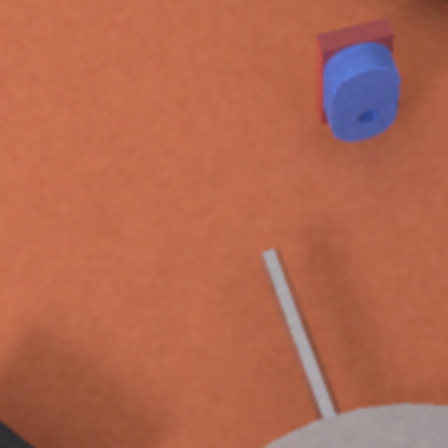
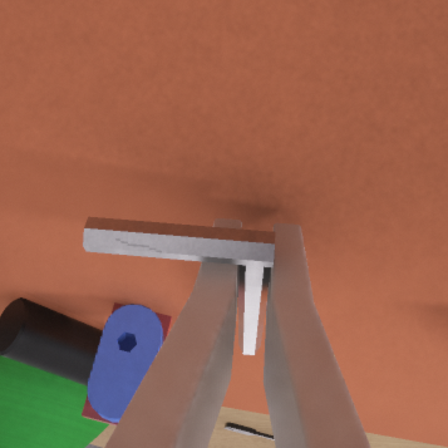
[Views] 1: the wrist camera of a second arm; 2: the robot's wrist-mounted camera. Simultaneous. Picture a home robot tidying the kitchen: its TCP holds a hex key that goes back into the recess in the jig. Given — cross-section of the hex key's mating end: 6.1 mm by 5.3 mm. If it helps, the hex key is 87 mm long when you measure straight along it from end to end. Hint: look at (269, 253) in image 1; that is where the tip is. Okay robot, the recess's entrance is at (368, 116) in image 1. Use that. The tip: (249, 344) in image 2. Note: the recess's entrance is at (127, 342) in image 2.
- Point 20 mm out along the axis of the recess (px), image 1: (391, 177)
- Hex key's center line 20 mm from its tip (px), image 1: (294, 320)
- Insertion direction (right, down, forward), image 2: [0.00, 0.47, 0.88]
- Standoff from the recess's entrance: 31.8 mm
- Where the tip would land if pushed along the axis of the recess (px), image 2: (243, 365)
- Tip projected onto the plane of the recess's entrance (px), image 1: (238, 151)
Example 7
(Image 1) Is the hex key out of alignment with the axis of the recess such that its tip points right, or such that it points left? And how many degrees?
3° left
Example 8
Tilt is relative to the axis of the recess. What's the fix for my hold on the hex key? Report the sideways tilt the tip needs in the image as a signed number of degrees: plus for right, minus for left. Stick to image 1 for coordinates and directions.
3°
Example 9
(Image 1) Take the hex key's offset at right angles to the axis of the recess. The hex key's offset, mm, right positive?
-36.8 mm
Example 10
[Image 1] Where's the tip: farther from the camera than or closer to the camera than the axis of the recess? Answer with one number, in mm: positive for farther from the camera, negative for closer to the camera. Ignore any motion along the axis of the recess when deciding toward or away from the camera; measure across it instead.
-4.0
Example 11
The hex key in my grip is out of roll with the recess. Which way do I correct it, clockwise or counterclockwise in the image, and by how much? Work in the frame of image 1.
Clockwise, by 8°.
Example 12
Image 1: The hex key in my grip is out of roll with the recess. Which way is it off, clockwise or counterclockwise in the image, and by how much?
Counterclockwise, by 8°.
